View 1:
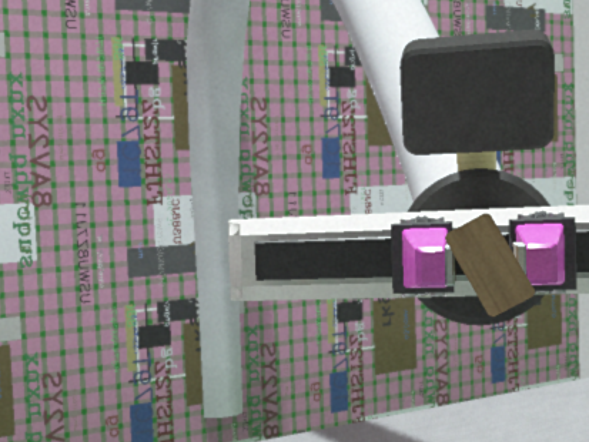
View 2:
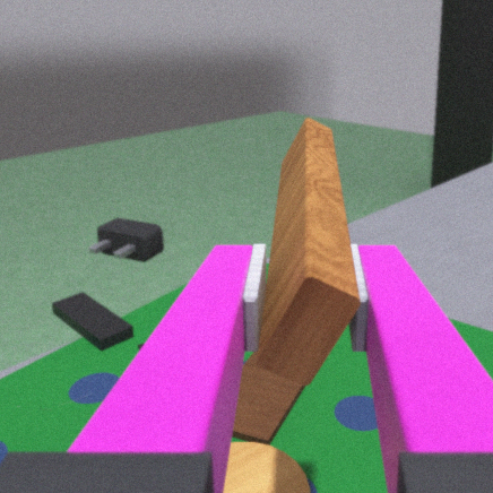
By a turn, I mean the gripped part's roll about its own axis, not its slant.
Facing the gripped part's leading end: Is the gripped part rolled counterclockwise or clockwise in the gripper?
Counterclockwise
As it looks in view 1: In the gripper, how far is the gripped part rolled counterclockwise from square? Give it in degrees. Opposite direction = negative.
+28
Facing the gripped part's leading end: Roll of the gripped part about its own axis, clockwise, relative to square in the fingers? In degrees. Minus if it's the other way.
-28
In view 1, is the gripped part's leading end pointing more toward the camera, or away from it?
Toward
